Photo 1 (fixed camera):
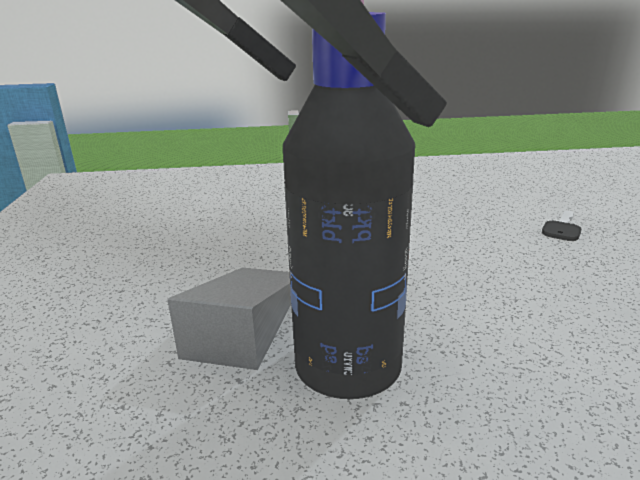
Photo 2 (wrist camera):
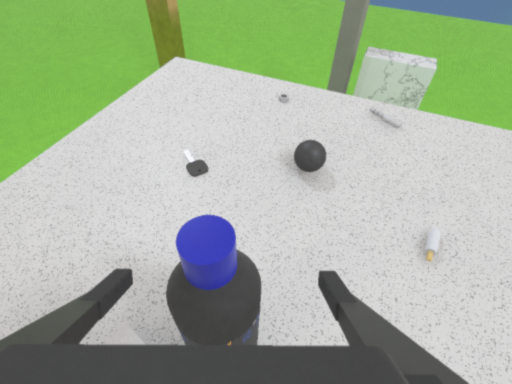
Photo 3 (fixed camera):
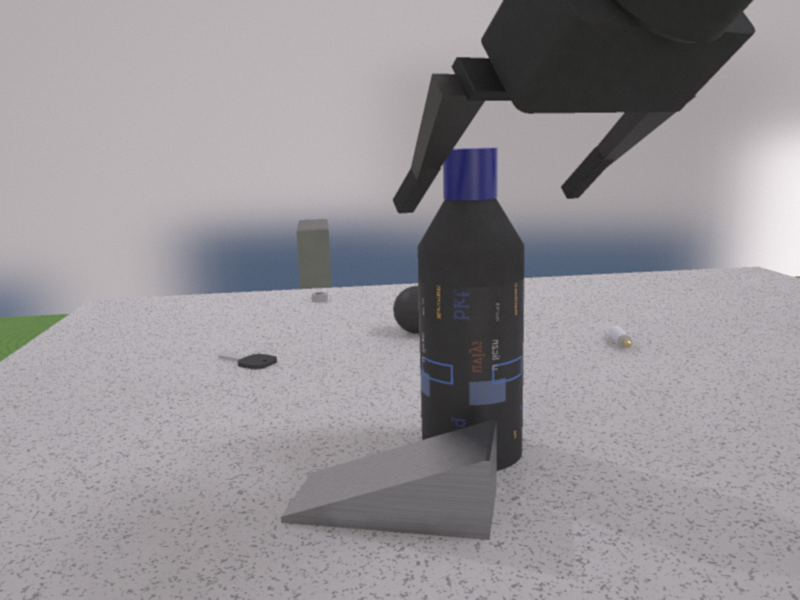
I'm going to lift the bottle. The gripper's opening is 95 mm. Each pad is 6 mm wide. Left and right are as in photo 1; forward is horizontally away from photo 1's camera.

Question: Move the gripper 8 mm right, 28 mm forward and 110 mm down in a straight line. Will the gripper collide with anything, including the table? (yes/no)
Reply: no
